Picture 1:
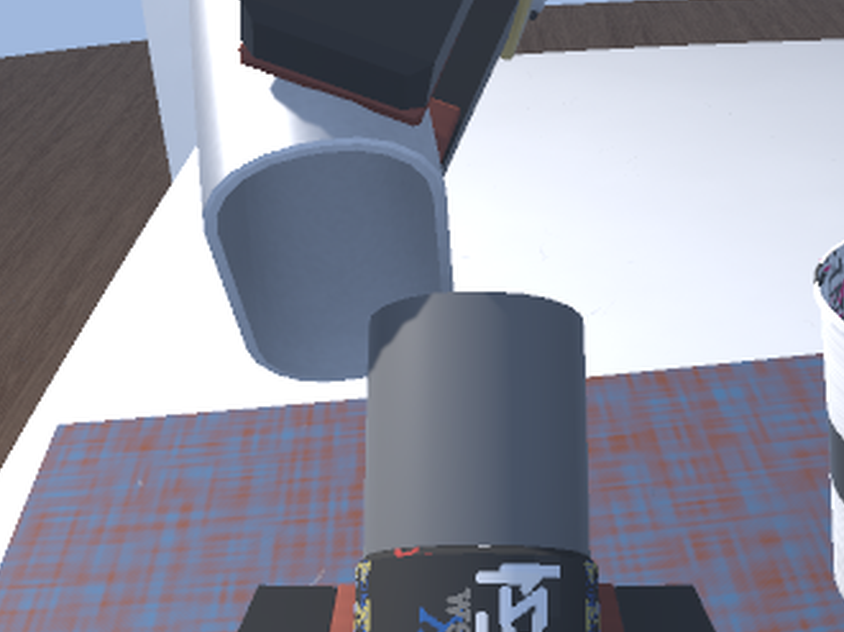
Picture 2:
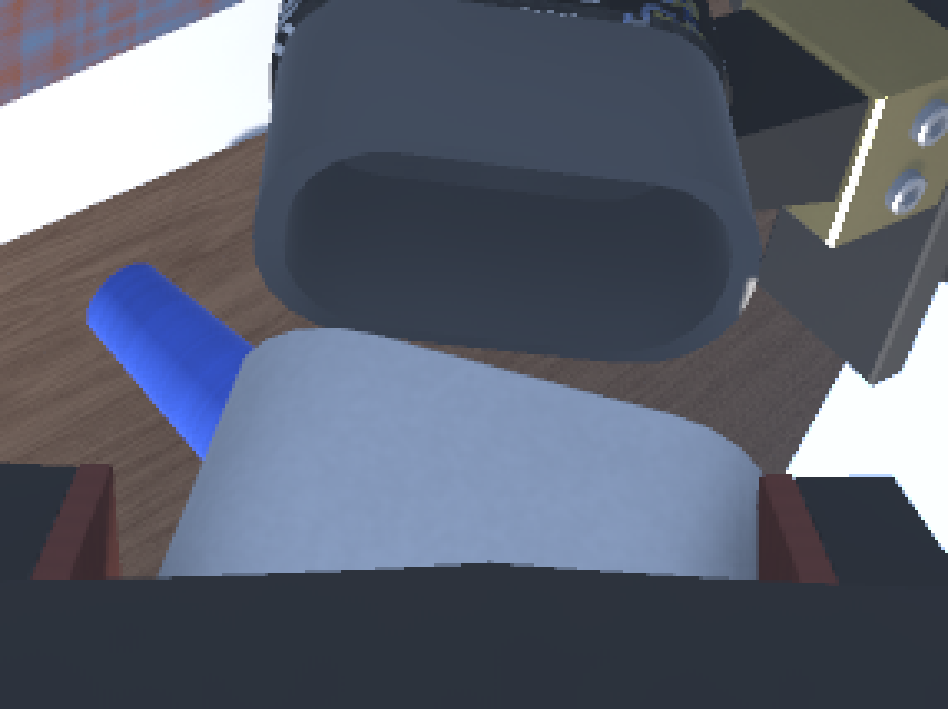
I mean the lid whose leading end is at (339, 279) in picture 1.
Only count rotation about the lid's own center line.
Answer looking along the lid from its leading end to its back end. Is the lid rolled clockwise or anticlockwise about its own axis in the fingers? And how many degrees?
anticlockwise, 7 deg
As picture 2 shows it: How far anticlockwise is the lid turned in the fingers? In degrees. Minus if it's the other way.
-7
